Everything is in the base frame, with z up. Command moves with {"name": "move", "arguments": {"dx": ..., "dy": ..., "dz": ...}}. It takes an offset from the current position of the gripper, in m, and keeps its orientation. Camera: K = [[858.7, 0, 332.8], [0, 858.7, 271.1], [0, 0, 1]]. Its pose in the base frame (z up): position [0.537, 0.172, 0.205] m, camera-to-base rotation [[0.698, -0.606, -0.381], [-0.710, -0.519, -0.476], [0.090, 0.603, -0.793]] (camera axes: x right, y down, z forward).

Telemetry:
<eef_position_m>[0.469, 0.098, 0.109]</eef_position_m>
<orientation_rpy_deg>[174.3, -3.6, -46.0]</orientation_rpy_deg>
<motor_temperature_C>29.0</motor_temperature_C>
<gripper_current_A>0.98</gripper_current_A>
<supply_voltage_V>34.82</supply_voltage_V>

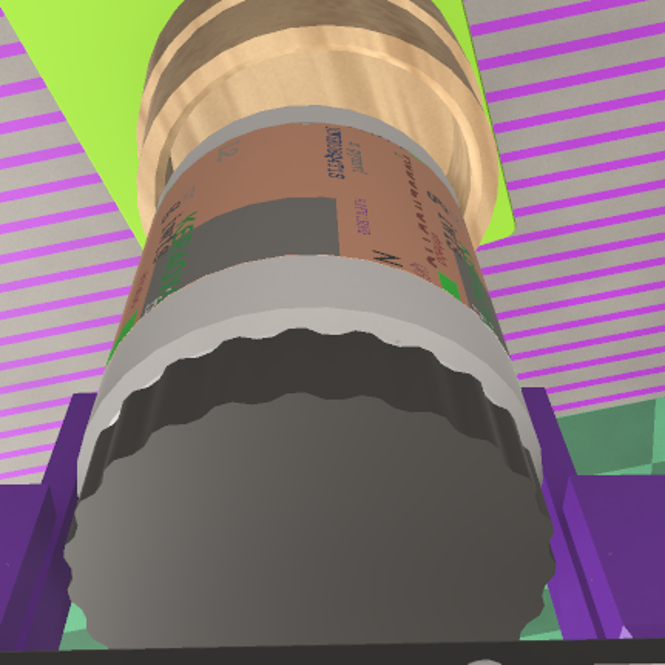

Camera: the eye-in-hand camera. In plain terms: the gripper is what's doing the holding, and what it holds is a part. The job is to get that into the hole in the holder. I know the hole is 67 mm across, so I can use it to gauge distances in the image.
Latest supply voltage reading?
34.82 V
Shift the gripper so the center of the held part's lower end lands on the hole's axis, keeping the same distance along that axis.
{"name": "move", "arguments": {"dx": 0.005, "dy": 0.001, "dz": 0.000}}
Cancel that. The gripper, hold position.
{"name": "move", "arguments": {"dx": 0.000, "dy": 0.000, "dz": 0.000}}
